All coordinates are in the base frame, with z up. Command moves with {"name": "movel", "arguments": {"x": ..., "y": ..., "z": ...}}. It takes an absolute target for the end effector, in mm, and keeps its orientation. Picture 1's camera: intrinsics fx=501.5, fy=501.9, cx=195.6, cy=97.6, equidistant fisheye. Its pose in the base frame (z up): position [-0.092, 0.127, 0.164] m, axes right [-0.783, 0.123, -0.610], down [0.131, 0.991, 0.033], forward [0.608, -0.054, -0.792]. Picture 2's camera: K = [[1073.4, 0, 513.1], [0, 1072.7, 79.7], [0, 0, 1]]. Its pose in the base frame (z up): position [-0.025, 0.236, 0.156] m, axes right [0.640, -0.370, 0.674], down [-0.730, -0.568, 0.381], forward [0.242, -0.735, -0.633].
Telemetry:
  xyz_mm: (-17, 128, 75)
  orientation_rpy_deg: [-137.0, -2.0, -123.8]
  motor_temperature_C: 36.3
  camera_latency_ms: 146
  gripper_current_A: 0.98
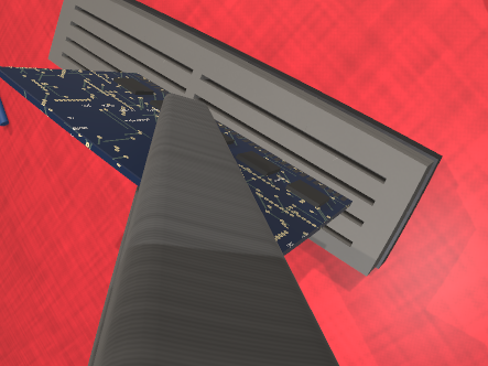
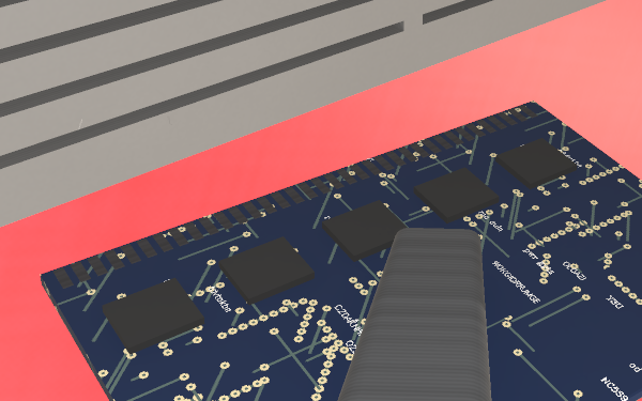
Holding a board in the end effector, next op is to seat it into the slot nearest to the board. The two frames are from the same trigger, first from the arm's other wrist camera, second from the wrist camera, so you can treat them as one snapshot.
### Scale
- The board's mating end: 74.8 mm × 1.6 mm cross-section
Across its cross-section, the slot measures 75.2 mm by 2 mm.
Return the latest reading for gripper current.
0.98 A

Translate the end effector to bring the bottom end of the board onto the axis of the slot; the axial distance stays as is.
{"name": "movel", "arguments": {"x": -17, "y": 128, "z": 75}}
